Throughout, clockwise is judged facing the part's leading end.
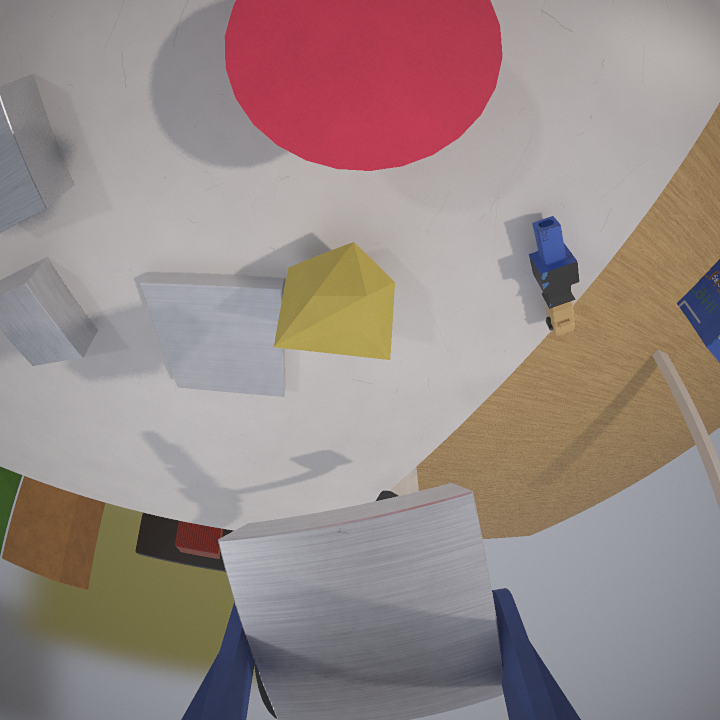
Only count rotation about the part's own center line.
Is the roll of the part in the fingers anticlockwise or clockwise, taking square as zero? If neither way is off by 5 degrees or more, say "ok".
Clockwise
